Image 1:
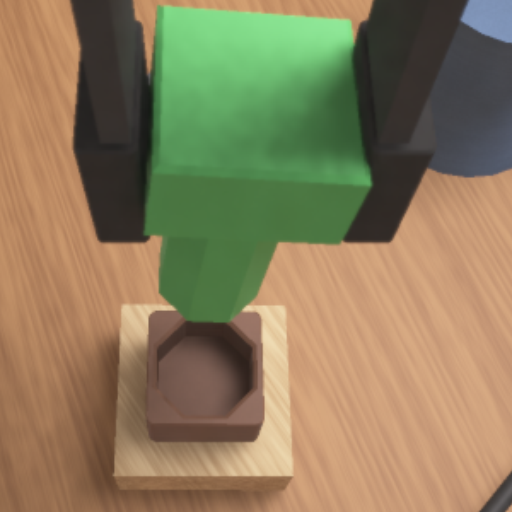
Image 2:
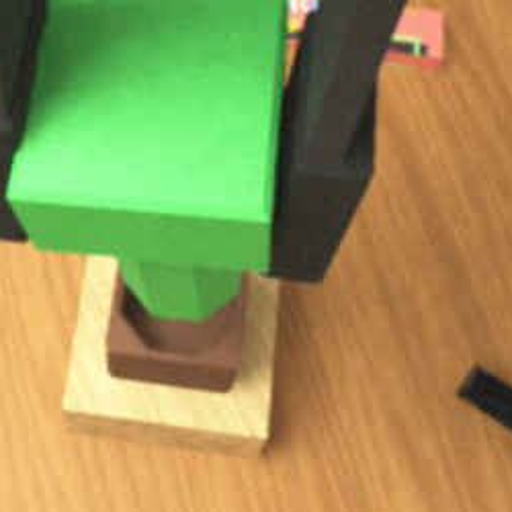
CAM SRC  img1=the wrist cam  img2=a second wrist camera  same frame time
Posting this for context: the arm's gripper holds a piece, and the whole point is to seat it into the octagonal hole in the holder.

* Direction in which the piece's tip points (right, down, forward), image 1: [-0.12, 0.53, 0.84]
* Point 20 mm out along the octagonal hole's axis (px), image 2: (183, 261)
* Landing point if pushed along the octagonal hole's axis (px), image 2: (176, 332)
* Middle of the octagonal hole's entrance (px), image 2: (179, 296)
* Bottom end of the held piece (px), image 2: (184, 262)
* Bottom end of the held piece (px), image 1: (207, 276)
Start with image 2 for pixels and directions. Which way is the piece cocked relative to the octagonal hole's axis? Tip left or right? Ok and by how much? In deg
6° right
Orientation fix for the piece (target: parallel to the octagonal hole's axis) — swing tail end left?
No
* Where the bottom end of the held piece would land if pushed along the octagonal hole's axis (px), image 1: (204, 333)
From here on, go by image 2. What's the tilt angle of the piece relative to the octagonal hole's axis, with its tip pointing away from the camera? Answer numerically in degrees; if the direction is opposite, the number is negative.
+4
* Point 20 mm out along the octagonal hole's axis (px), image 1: (206, 341)
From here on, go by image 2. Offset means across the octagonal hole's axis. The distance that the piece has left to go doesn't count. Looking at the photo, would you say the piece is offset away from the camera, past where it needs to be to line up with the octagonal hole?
No
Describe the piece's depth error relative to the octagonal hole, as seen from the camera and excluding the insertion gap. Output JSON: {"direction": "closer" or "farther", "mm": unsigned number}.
{"direction": "closer", "mm": 8.3}
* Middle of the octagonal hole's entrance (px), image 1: (205, 366)
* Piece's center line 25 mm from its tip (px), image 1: (223, 219)
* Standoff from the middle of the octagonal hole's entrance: 39.7 mm
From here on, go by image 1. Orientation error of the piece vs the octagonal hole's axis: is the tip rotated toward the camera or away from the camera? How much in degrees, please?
4° toward
